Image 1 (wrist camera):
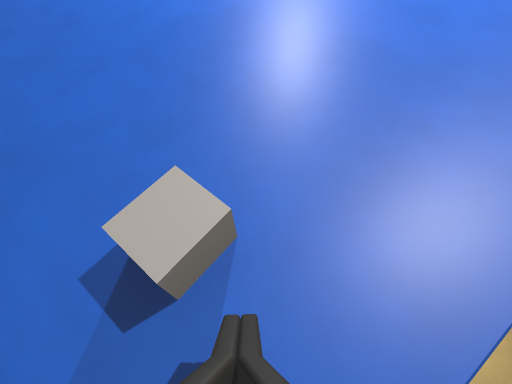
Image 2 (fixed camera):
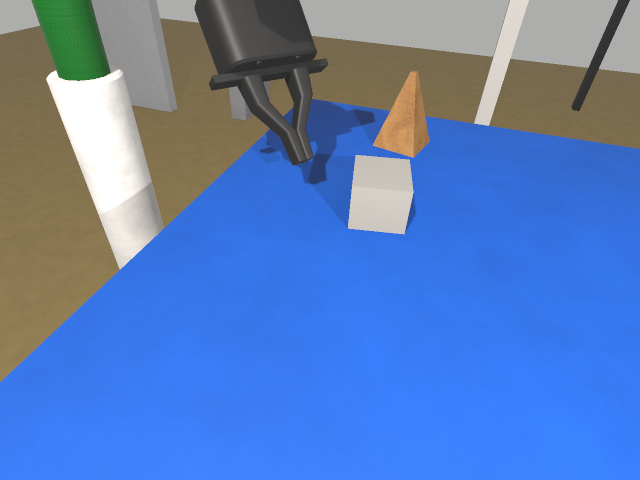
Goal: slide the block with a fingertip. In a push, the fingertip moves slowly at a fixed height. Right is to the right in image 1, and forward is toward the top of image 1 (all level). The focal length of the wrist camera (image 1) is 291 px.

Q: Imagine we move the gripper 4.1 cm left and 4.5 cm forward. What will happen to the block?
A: It slides, and turns clockwise by about 25° (seen from above).
